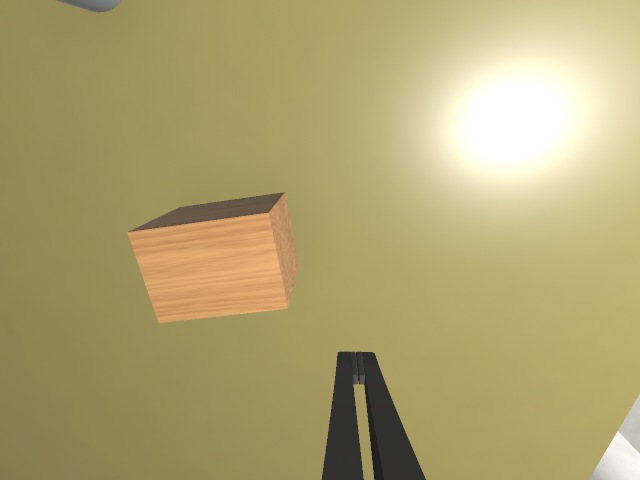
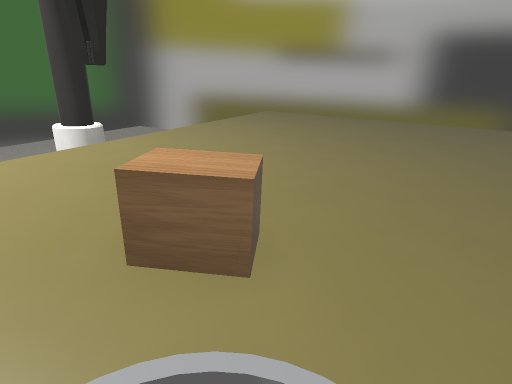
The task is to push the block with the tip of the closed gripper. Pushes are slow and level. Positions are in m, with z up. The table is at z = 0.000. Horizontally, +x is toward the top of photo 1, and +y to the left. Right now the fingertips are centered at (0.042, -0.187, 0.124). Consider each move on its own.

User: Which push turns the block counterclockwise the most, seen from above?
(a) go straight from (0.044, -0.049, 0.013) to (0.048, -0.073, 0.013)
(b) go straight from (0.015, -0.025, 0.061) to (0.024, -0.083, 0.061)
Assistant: (b)

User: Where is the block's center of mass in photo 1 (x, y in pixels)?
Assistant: (227, 251)
